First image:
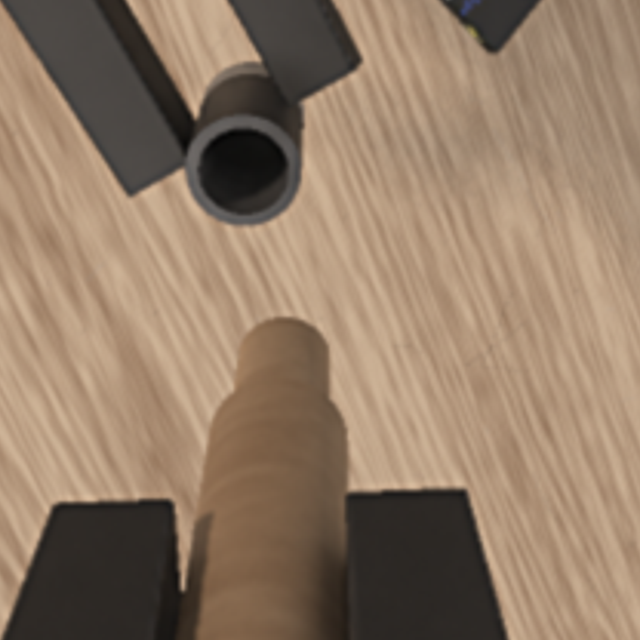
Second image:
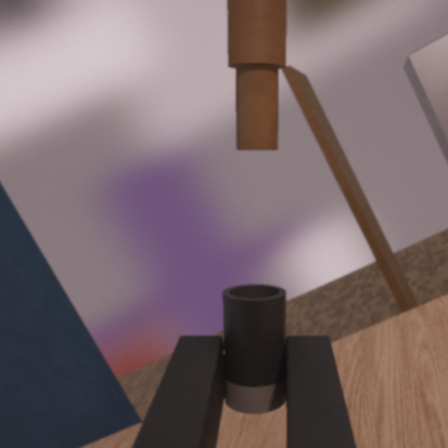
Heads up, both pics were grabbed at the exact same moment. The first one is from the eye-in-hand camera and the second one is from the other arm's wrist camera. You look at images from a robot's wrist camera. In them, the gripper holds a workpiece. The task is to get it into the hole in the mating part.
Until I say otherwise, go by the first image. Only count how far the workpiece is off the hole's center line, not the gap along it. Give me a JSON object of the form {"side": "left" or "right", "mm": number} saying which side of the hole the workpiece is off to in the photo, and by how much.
{"side": "right", "mm": 6.2}
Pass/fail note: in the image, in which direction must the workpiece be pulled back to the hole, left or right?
Left
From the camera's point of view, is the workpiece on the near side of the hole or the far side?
The far side.
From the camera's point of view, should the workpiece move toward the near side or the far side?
Toward the near side.
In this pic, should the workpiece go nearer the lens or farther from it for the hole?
Nearer
